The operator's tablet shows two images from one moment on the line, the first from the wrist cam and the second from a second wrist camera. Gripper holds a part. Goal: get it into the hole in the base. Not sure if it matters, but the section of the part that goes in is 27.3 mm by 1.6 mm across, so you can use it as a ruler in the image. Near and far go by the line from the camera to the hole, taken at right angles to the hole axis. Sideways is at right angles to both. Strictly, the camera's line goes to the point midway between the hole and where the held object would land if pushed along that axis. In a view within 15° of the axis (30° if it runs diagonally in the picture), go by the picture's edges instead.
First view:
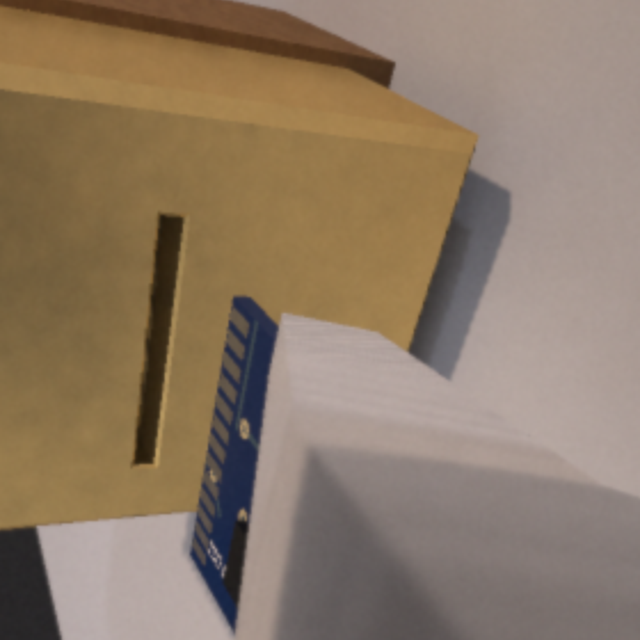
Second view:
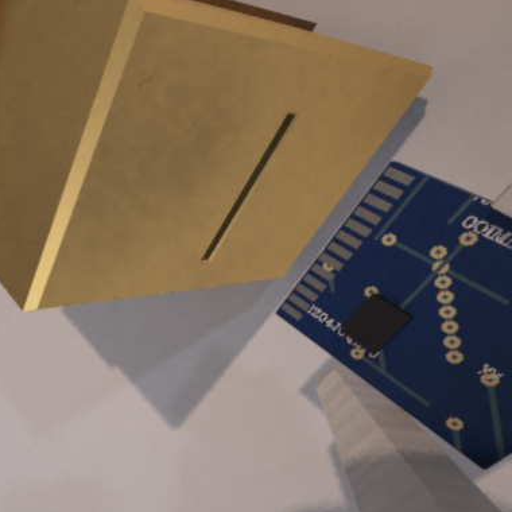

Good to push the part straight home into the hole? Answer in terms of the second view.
Yes. It's lined up and straight, so slide it straight in.
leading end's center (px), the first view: (216, 438)
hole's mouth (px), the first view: (157, 354)
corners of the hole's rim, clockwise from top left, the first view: (161, 216), (185, 218), (155, 465), (134, 466)
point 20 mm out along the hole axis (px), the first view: (227, 454)
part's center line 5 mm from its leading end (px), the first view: (236, 467)
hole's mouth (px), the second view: (244, 195)
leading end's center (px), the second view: (328, 245)
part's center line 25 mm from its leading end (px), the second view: (503, 348)
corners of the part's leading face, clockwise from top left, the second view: (390, 160), (396, 160), (279, 311), (274, 312)
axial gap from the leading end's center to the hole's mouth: 17.4 mm
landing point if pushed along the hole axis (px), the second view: (244, 195)
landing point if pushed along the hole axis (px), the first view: (156, 354)
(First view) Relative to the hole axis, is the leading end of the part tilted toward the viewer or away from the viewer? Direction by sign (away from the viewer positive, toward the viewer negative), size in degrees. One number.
0.4
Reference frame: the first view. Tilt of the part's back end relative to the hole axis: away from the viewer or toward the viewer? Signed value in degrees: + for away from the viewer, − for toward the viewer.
-0.4
